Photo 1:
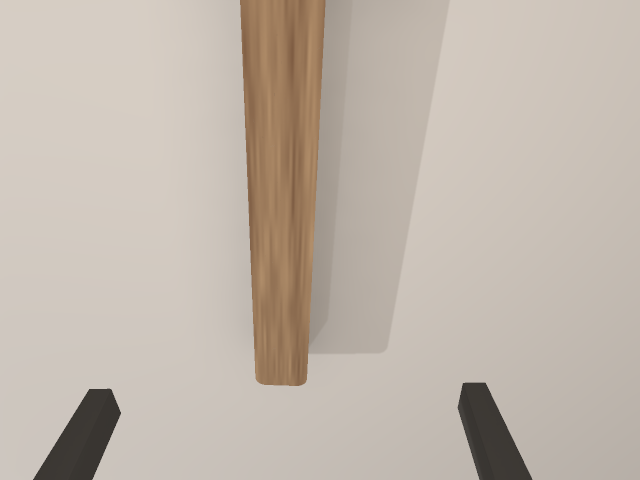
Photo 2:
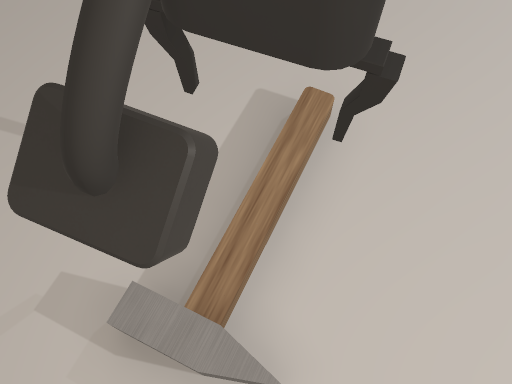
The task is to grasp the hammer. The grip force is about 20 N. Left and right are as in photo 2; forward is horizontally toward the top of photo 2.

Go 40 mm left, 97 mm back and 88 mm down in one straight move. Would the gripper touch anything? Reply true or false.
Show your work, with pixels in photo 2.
Path of the gripper's tip: [263, 109] to [200, 318]
Height above the table: 107 mm to 19 mm
After 127 mm, a finger hits the hammer at [134, 282].
Answer: true
